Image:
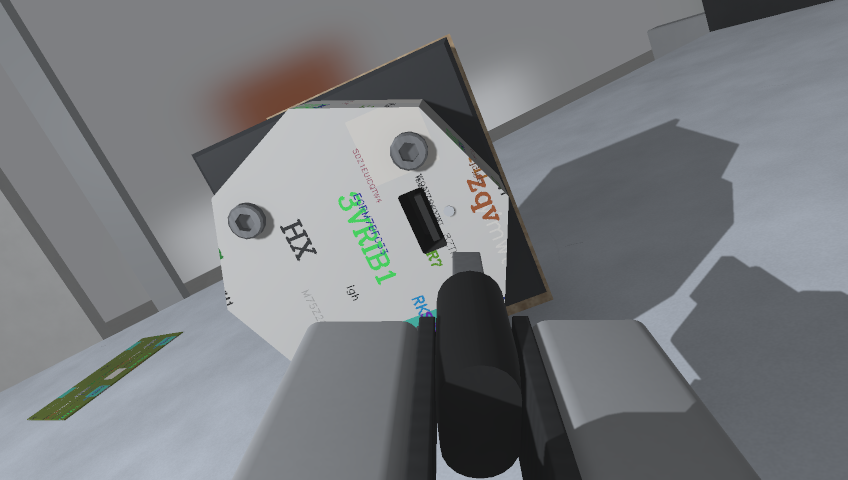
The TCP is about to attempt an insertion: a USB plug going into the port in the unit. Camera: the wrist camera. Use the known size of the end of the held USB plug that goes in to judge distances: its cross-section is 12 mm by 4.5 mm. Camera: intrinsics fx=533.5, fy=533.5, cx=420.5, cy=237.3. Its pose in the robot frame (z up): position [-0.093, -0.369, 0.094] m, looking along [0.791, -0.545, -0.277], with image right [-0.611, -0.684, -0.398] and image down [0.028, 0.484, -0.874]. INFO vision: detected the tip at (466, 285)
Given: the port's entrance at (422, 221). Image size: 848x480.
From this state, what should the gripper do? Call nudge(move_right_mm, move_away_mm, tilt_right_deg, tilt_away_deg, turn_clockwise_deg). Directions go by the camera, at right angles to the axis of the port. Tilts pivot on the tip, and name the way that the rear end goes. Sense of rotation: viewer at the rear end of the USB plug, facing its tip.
nudge(-7.7, -6.2, 0, 0, -22)
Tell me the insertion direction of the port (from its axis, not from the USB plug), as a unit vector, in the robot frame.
[0.72, -0.70, 0.00]
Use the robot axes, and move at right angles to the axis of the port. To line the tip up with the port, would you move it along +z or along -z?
+z
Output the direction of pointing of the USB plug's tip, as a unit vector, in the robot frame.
[0.72, -0.70, 0.00]
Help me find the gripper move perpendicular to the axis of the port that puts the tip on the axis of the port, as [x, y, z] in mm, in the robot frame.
[3.2, 3.3, 8.7]
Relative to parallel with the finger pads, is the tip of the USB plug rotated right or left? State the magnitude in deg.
0°
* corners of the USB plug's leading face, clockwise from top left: (452, 251), (480, 251), (479, 318), (452, 318)
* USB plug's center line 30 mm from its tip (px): (477, 393)
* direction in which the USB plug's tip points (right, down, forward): [0.04, -0.32, 0.95]
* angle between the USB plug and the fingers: 0°
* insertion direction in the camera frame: [0.04, -0.32, 0.95]
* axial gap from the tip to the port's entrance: 16.2 mm
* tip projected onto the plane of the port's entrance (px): (462, 251)
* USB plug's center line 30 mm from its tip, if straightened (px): (477, 393)
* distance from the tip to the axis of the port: 9.9 mm
